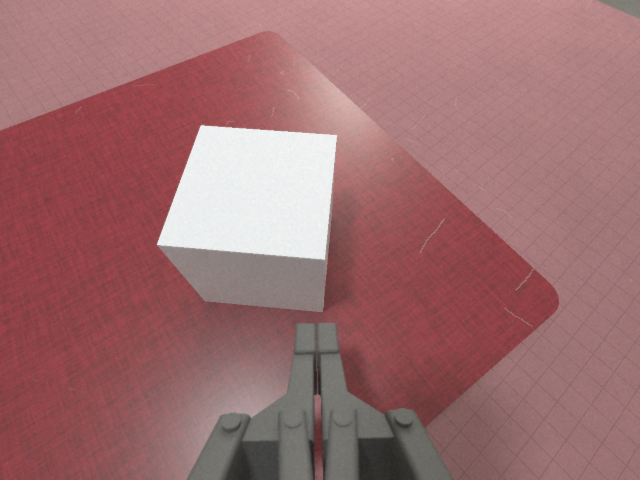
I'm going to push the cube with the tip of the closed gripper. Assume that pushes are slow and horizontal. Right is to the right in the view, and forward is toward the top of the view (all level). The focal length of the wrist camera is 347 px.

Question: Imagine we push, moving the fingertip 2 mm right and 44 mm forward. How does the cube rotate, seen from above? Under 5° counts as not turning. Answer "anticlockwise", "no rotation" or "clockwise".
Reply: anticlockwise
